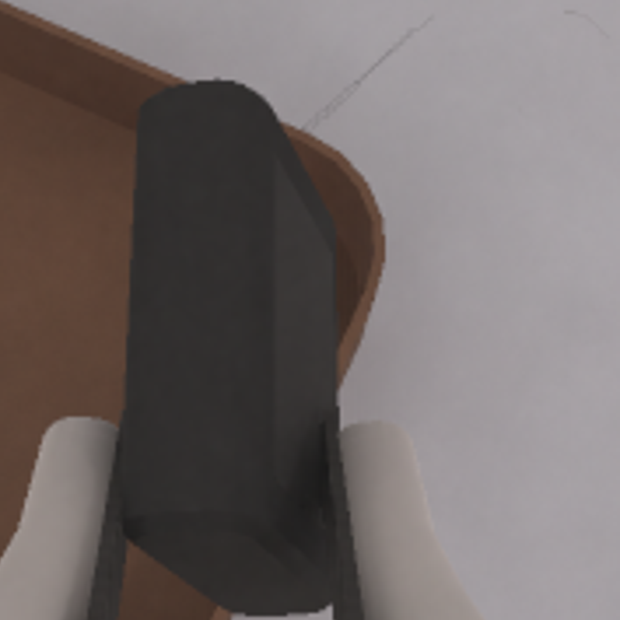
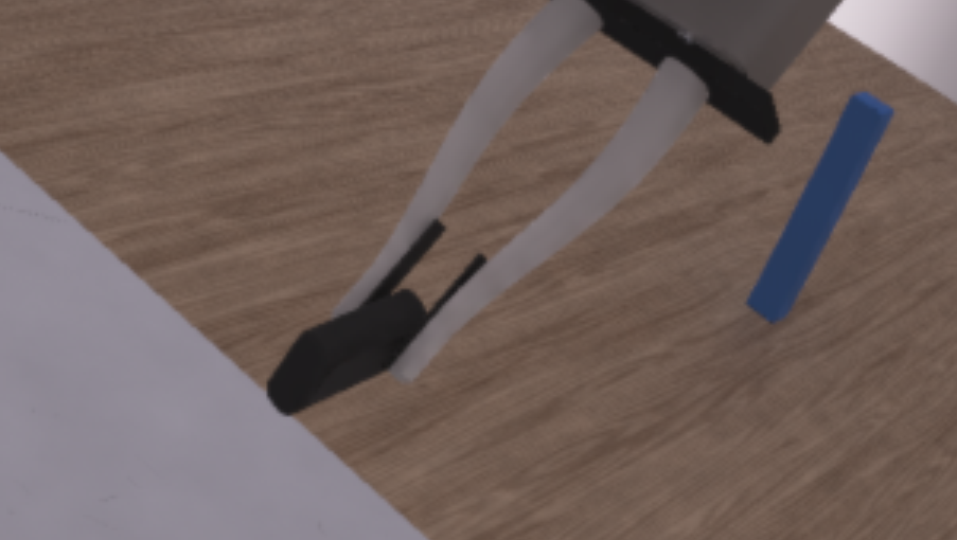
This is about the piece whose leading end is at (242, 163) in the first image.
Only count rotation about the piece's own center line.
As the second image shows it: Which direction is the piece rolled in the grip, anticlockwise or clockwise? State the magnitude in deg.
17° clockwise

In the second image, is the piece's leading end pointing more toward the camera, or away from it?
Toward

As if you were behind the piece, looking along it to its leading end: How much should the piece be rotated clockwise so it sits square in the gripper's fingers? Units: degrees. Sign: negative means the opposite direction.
17

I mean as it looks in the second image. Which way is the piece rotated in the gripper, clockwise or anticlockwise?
Clockwise

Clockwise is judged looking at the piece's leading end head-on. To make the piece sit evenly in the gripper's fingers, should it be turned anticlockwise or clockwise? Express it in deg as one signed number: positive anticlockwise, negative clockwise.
17
